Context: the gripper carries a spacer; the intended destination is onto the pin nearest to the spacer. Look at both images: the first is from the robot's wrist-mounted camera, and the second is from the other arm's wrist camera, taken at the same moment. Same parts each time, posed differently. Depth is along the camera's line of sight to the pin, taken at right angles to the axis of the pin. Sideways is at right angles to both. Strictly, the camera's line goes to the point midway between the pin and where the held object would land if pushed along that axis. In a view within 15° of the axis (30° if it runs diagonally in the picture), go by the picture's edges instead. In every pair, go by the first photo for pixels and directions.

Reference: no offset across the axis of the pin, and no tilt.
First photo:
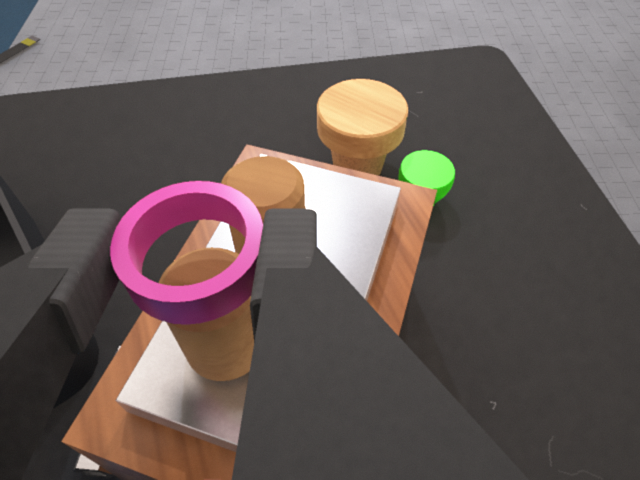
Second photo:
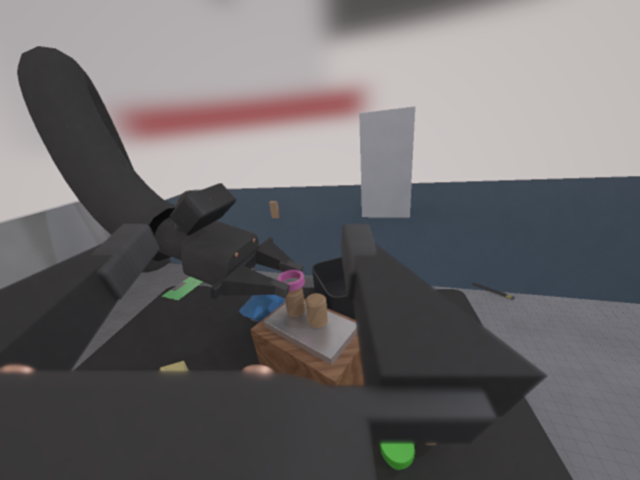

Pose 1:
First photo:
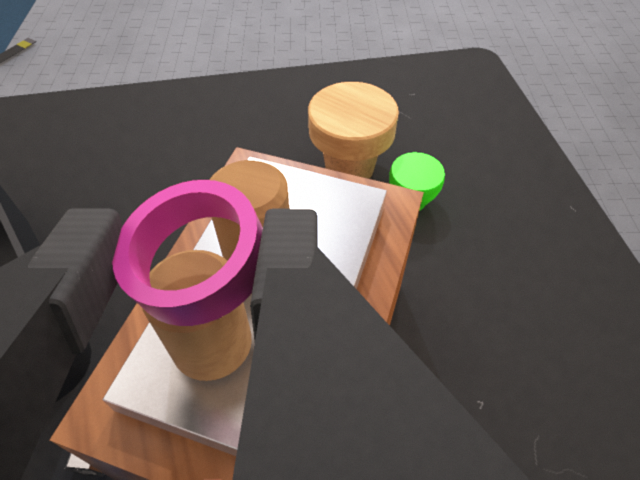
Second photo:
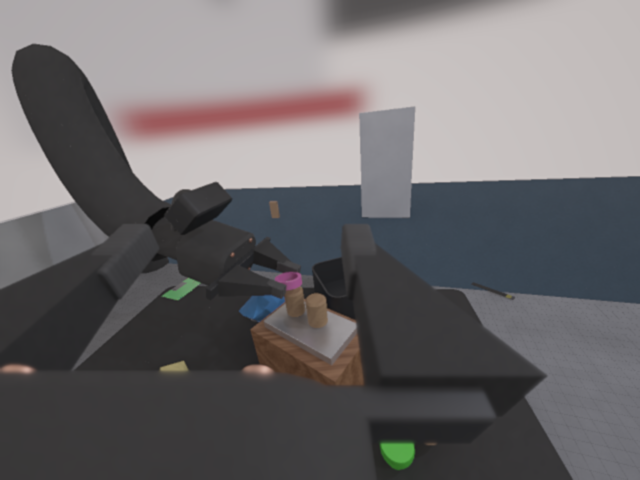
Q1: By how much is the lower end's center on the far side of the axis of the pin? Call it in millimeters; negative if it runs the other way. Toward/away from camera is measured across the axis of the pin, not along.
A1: -2.8
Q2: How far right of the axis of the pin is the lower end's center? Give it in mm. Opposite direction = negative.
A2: 4.2
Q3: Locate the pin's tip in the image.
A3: [187, 284]
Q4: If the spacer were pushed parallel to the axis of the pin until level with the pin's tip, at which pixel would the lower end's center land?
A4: [210, 286]

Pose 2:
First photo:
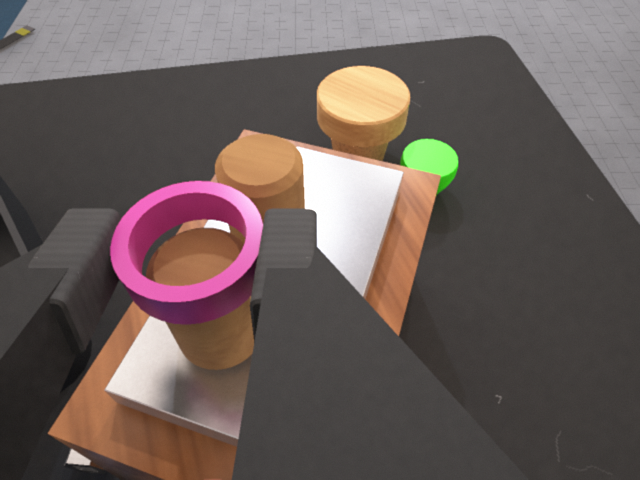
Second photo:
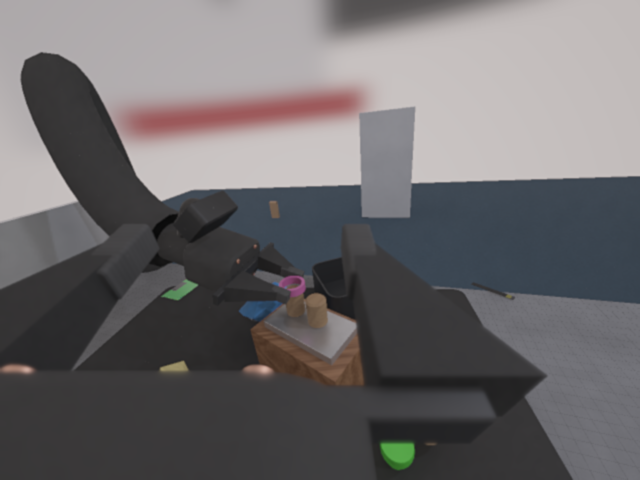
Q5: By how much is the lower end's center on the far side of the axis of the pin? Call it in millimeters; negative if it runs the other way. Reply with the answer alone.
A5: 0.1
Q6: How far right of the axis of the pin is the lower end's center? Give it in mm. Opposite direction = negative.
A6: 0.1
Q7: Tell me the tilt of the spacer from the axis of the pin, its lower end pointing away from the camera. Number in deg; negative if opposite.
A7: 0
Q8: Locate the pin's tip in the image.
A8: [197, 262]
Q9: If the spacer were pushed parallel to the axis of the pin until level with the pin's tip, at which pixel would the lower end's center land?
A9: [197, 262]

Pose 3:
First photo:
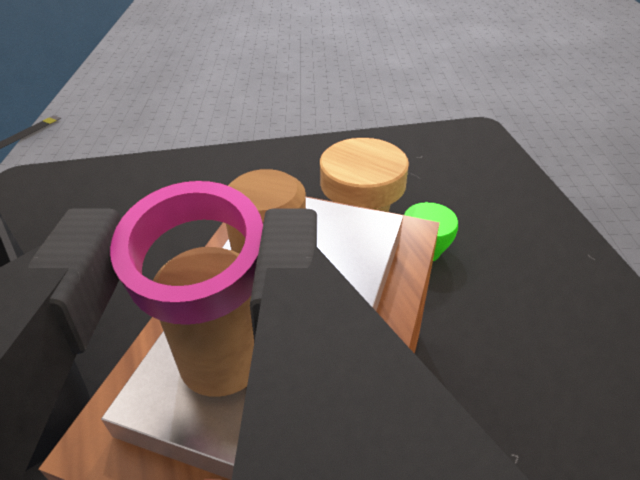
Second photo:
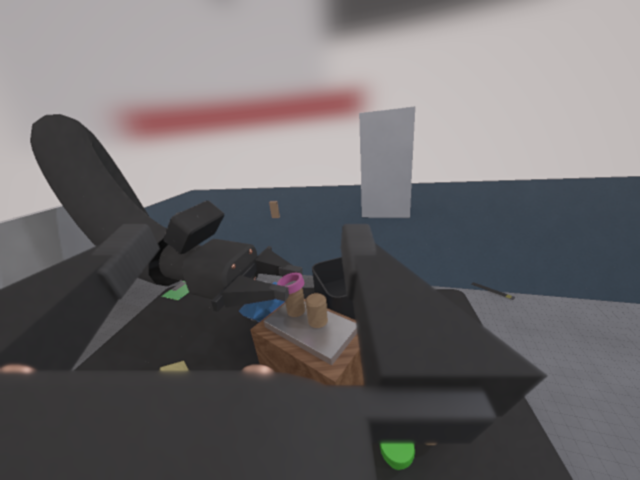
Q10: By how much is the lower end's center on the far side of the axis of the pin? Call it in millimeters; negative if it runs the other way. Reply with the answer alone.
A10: -0.1
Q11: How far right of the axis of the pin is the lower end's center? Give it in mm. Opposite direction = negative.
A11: -0.1
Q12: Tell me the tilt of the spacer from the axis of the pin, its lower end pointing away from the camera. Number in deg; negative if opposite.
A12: 11
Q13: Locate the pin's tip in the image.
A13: [201, 275]
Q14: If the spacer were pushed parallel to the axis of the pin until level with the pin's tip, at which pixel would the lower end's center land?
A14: [201, 275]

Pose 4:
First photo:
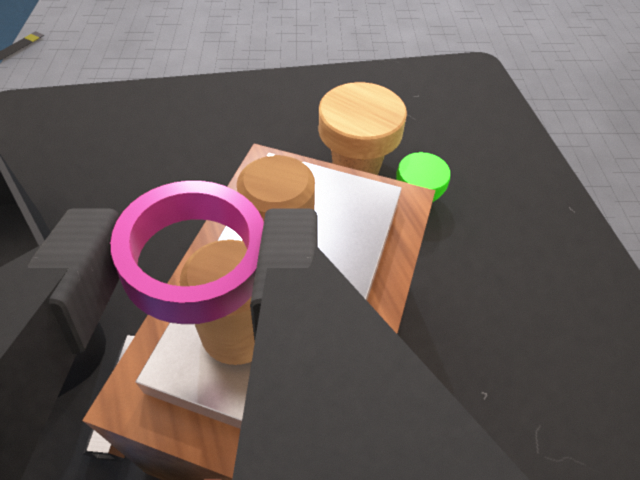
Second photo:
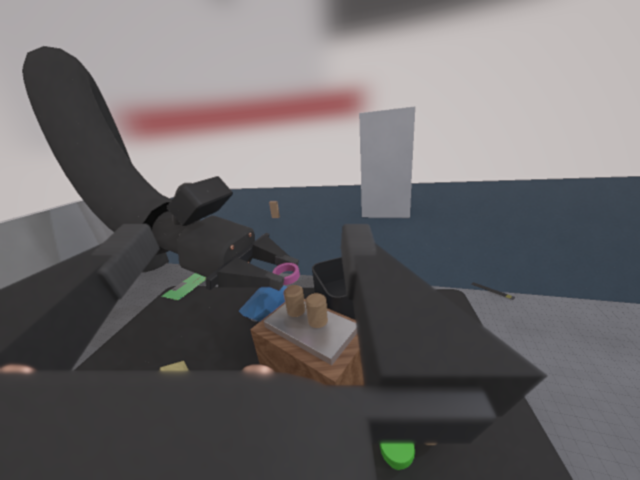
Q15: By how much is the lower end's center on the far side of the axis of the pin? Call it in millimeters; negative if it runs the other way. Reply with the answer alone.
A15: -4.8
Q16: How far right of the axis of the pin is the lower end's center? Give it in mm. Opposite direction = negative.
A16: -5.7
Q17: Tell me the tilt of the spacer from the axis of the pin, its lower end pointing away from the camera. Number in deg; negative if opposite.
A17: 2
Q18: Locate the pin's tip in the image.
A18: [225, 270]
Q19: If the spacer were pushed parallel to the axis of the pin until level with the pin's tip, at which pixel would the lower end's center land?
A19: [205, 295]
